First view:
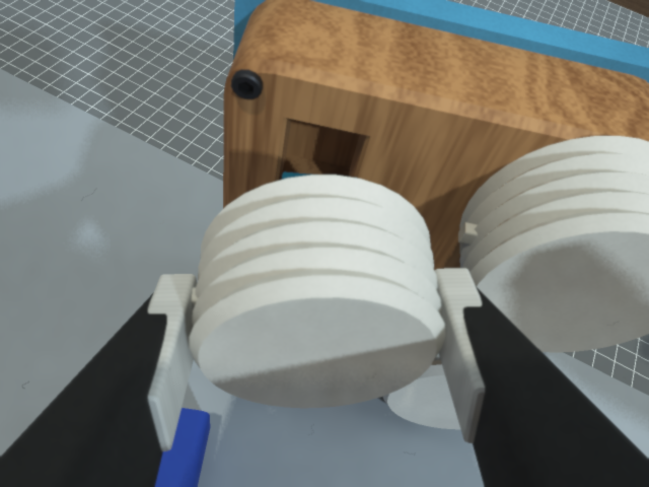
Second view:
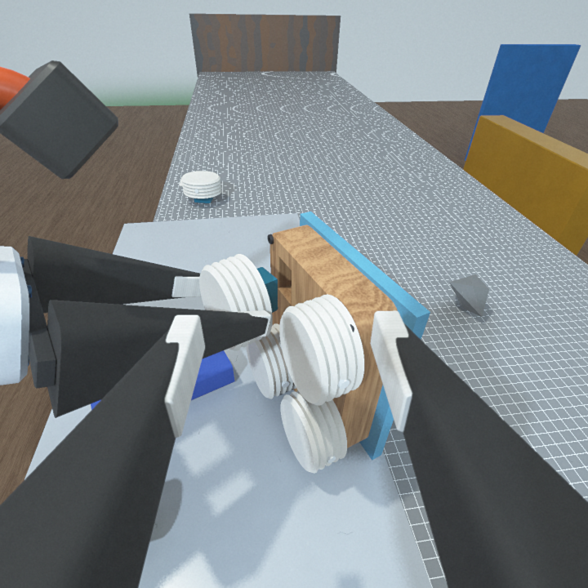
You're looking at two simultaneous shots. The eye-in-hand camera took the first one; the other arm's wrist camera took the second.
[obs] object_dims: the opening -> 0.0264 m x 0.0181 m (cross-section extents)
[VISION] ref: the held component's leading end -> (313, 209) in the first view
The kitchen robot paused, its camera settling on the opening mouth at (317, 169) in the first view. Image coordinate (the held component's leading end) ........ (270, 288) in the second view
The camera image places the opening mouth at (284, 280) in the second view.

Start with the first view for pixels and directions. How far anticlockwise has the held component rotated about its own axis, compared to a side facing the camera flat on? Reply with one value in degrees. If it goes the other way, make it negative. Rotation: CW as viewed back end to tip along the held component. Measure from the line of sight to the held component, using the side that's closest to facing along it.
-8

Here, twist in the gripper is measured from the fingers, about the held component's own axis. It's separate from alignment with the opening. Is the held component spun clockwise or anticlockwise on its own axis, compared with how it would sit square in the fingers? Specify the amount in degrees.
8° clockwise

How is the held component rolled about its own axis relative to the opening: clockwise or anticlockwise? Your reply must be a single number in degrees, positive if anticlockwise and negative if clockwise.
1

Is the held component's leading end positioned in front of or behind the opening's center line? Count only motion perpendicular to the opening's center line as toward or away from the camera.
Behind

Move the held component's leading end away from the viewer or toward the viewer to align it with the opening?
Toward

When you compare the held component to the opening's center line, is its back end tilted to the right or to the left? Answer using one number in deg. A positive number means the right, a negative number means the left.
9
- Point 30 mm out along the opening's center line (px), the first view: (297, 273)
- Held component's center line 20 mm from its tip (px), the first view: (315, 282)
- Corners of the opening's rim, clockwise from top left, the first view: (286, 120), (366, 138), (343, 209), (276, 195)
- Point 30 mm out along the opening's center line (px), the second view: (241, 293)
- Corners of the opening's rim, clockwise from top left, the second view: (278, 256), (290, 271), (290, 303), (278, 288)
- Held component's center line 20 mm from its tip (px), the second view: (243, 299)
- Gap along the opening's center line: 10.3 mm
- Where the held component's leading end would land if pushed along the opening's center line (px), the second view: (285, 283)
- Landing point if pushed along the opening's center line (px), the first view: (320, 176)
